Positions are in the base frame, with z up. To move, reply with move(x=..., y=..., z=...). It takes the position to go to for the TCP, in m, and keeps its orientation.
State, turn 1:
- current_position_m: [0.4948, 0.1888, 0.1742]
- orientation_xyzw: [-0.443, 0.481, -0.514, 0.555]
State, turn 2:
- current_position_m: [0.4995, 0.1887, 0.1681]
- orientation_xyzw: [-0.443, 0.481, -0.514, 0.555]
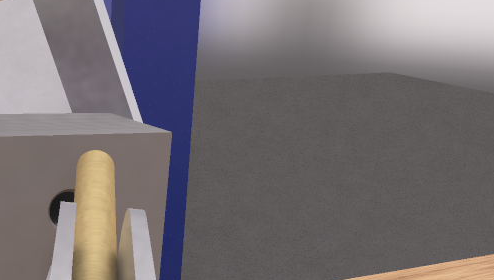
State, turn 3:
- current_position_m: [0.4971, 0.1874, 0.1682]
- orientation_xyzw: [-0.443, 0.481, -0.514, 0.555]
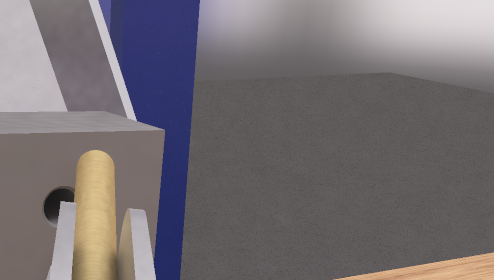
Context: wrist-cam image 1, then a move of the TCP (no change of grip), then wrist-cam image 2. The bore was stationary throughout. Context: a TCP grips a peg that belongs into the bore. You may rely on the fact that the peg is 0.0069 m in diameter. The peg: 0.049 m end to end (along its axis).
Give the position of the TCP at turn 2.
[0.4995, 0.1887, 0.1681]

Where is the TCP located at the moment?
[0.4971, 0.1874, 0.1682]
